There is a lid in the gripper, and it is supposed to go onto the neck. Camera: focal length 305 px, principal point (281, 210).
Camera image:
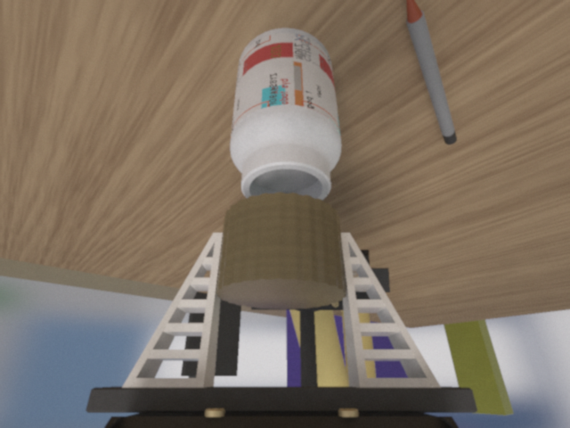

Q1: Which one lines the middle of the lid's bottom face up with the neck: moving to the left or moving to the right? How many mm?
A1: Right, 1.7 mm
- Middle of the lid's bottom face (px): (281, 222)
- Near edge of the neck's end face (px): (286, 164)
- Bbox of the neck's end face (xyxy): [243, 164, 329, 211]
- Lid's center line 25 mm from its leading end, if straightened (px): (282, 285)
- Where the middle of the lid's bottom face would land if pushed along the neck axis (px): (281, 188)
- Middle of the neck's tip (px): (285, 190)
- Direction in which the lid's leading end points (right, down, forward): [0.01, -0.88, 0.48]
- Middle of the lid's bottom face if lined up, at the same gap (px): (286, 224)
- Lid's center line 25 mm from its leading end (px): (281, 285)
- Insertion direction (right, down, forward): [0.00, -0.88, 0.48]
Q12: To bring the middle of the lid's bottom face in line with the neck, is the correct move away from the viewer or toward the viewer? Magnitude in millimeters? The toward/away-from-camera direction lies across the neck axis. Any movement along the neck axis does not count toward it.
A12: Away, 2.2 mm
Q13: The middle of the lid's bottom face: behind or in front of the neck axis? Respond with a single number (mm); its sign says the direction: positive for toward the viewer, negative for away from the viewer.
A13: 2.2
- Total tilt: 1°
